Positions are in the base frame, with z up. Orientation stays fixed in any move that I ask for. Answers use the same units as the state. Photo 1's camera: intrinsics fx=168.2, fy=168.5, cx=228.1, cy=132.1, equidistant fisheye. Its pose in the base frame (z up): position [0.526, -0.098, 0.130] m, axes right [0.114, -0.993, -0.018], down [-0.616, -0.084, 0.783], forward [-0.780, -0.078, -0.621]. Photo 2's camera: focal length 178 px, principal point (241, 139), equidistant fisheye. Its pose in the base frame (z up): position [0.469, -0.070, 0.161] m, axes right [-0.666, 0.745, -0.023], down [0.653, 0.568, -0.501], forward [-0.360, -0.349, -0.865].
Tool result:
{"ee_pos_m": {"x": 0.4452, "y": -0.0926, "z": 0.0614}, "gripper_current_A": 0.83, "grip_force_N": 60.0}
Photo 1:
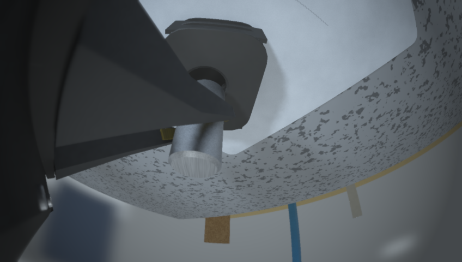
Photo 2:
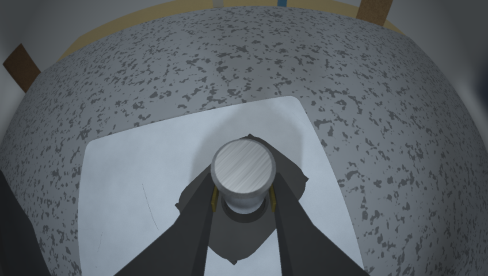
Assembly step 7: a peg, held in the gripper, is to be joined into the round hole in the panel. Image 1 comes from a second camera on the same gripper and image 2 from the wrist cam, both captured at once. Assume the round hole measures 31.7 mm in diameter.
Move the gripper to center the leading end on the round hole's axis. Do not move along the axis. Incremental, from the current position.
{"x": 0.0011, "y": 0.0015, "z": 0.0000}
